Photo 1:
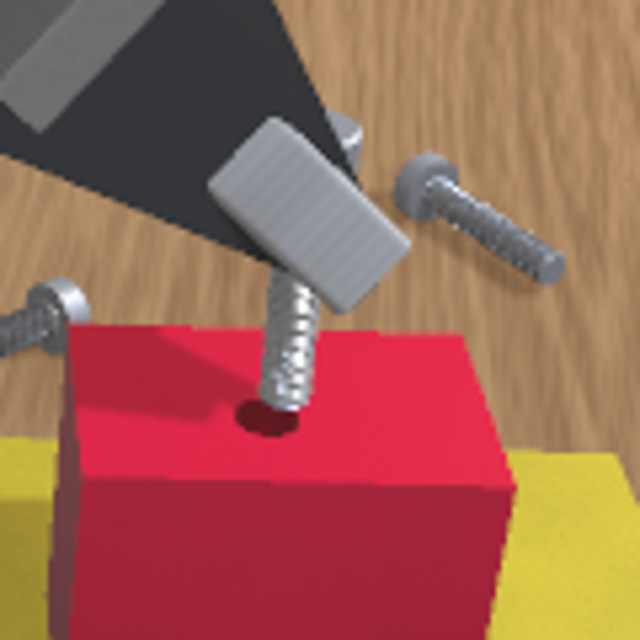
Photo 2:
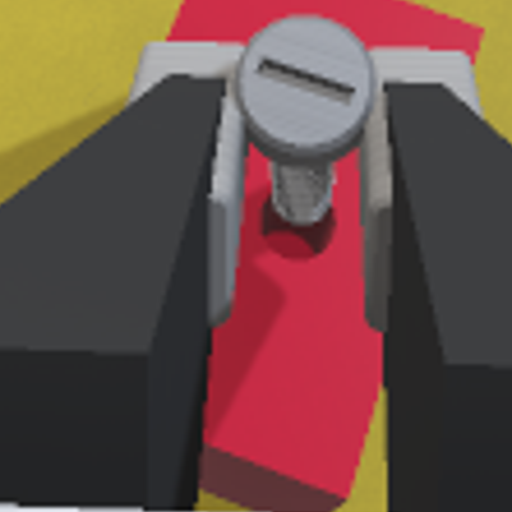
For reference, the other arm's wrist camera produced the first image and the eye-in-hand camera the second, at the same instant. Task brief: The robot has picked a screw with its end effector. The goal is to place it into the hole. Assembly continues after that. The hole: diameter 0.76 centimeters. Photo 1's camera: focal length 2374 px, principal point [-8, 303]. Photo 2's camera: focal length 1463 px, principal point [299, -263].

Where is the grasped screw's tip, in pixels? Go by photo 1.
[284, 397]
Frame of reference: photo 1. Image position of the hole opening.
[266, 417]
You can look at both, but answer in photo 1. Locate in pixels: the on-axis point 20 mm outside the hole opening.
[286, 266]
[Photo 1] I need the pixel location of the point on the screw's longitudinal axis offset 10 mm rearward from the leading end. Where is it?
[291, 319]
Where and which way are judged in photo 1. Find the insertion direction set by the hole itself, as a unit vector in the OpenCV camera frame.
[-0.05, 0.85, 0.52]
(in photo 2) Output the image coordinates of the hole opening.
[297, 221]
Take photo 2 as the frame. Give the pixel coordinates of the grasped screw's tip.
[301, 195]
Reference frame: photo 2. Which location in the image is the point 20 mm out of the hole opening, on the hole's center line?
[317, 163]
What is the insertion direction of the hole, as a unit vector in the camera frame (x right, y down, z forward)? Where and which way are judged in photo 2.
[-0.09, 0.53, 0.84]
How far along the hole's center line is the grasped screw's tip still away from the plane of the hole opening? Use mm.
2 mm
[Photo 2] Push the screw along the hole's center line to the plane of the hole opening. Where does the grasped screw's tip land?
[299, 202]
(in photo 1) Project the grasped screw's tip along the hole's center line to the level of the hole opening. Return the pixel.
[282, 416]
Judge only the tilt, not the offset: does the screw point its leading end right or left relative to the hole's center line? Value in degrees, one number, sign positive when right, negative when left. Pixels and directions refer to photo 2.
+4
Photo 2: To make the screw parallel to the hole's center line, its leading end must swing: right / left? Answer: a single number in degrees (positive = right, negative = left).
-4
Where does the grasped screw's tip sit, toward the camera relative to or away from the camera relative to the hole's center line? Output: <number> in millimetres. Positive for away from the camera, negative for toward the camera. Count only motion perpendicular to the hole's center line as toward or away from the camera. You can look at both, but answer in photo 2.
+2
